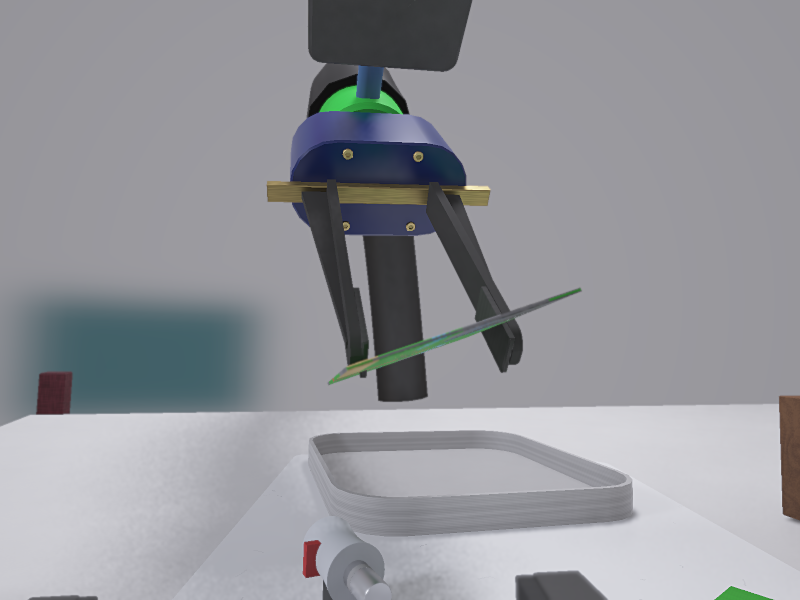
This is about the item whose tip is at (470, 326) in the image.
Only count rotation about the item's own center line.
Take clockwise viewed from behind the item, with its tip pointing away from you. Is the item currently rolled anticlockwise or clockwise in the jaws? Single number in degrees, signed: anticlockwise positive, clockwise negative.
-17
